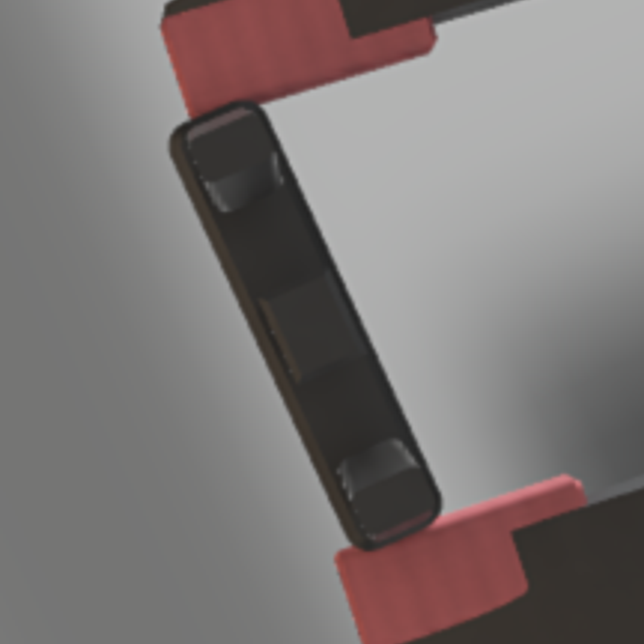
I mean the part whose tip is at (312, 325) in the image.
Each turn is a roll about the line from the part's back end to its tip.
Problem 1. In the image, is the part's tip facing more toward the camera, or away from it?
toward

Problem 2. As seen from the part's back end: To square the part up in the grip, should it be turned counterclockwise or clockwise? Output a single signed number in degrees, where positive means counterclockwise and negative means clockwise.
7
